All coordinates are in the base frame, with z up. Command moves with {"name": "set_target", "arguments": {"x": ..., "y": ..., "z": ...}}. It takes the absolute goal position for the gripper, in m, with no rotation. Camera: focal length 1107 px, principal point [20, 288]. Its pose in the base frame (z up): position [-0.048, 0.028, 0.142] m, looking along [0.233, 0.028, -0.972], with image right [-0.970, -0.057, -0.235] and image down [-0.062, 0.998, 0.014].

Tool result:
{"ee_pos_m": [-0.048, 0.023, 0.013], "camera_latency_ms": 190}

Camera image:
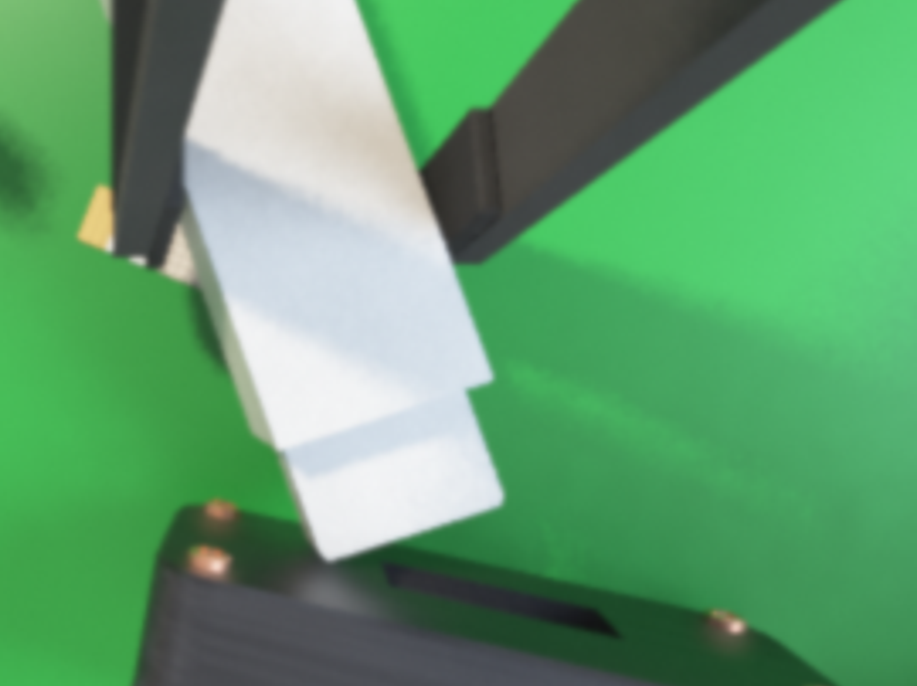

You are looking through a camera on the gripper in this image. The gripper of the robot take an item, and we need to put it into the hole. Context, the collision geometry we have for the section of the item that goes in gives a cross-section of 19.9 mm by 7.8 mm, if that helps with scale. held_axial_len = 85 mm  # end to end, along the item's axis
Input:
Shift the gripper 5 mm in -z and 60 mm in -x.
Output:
{"name": "set_target", "arguments": {"x": -0.108, "y": 0.023, "z": 0.008}}
